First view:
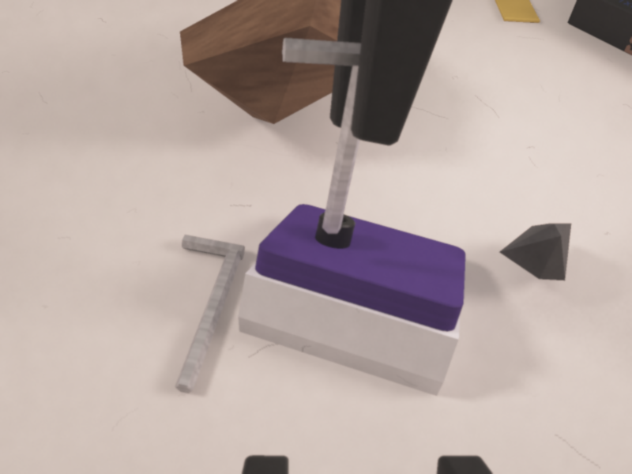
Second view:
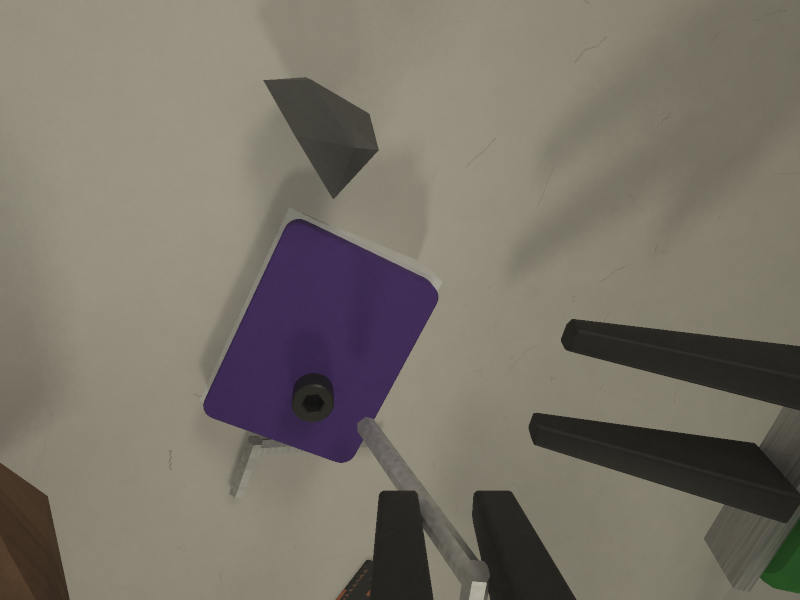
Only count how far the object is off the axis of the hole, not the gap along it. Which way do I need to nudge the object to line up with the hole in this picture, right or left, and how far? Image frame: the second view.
Left, 10.9 mm
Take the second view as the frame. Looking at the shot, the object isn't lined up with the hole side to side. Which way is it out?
Right
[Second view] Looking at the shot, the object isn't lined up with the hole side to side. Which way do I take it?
Left
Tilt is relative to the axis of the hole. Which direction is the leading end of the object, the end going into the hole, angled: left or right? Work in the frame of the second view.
left
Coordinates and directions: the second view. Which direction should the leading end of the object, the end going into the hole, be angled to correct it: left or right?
right
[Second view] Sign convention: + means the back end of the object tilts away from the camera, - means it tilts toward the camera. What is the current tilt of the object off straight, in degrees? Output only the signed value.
+8
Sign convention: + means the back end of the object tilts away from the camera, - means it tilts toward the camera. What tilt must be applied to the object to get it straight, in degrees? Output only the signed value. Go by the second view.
-8
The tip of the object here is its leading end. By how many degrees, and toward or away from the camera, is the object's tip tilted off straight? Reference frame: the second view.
8 degrees, toward the camera.
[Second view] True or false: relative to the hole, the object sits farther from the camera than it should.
True
